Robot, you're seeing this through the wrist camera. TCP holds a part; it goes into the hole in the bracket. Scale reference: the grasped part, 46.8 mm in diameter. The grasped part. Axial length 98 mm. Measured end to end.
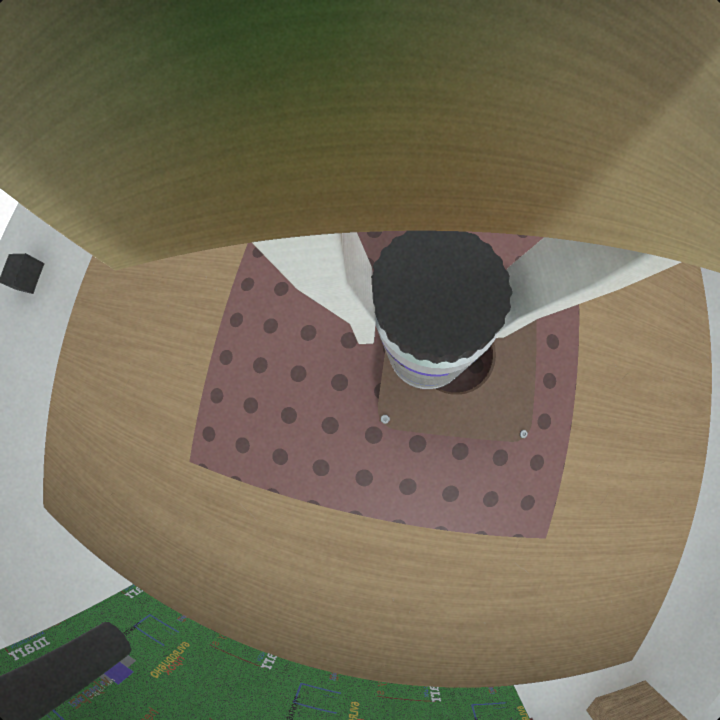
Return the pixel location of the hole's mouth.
x=455, y=351

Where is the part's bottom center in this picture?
x=427, y=350

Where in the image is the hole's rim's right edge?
x=493, y=351

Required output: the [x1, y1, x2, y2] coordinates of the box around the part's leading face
[392, 316, 462, 386]

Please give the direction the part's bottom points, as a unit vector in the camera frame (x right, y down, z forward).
[0.16, 0.17, 0.97]

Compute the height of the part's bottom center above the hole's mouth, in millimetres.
2.8 mm

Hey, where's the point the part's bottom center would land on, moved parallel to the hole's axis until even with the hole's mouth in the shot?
x=426, y=351

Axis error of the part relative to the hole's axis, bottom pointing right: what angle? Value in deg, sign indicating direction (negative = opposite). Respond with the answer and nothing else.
5

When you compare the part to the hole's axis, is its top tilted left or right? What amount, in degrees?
left, 5°

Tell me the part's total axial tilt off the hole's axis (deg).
5°
